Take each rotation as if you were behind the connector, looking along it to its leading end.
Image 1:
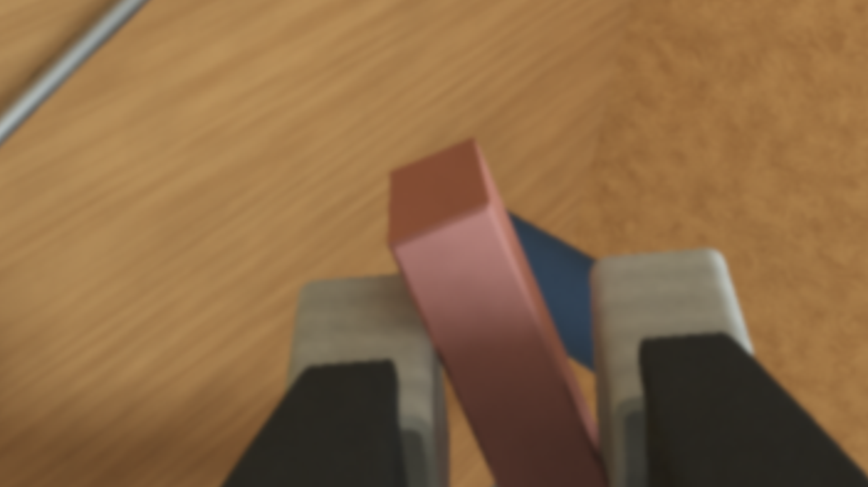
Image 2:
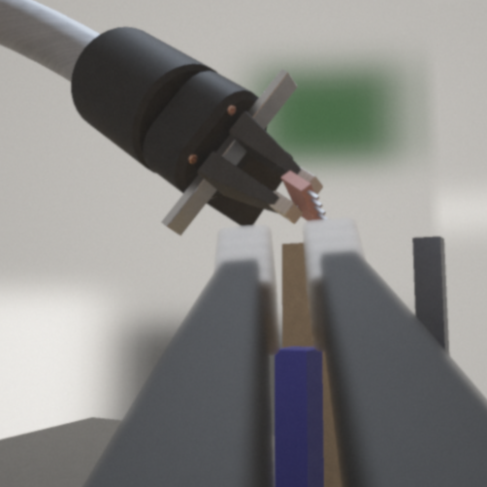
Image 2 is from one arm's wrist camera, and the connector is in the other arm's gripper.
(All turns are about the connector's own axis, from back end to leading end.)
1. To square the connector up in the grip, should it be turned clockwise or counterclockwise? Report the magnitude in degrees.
18° clockwise
